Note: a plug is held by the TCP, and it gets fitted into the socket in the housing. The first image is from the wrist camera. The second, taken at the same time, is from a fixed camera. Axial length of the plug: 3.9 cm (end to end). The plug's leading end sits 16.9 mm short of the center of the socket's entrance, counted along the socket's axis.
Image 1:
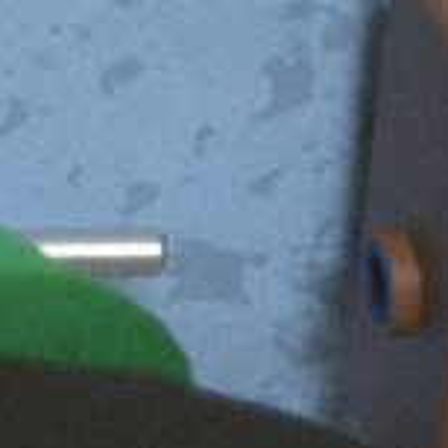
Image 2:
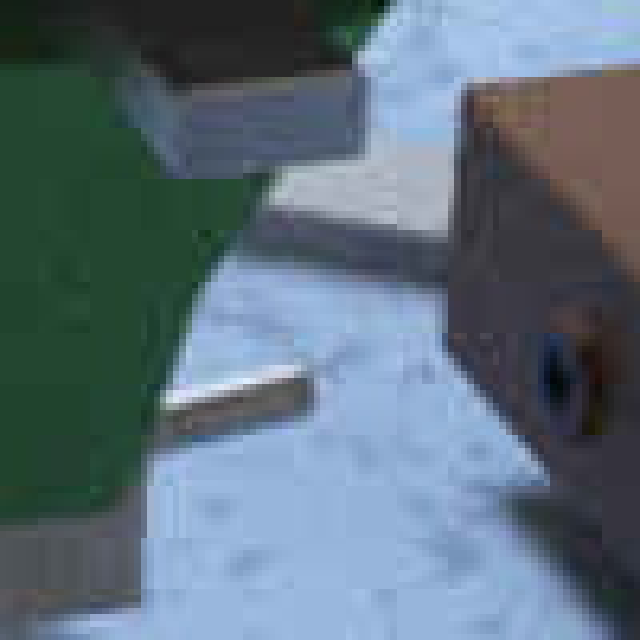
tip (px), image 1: (166, 251)
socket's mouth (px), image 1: (376, 283)
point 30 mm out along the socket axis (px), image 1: (6, 312)
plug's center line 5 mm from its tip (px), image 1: (103, 252)
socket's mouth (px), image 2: (556, 380)
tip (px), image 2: (308, 389)
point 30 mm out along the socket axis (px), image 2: (155, 434)
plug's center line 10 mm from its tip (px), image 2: (175, 423)
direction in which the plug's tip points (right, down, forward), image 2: [0.95, -0.23, 0.21]
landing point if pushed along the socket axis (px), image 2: (530, 359)
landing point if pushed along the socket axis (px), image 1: (379, 234)
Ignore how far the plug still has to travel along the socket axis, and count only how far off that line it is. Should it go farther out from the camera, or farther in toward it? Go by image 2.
Farther in toward the camera, 4 mm.
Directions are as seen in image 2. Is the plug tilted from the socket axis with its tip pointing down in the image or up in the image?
up
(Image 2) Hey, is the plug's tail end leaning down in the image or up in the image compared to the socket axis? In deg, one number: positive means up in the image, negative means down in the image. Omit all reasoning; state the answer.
-6
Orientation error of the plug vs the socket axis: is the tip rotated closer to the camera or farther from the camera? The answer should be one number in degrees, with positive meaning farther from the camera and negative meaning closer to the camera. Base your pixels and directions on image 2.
-3
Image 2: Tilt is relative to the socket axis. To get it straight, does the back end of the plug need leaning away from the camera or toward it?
Toward the camera
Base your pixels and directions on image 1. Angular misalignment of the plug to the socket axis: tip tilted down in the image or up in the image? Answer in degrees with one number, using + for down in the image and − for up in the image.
+4
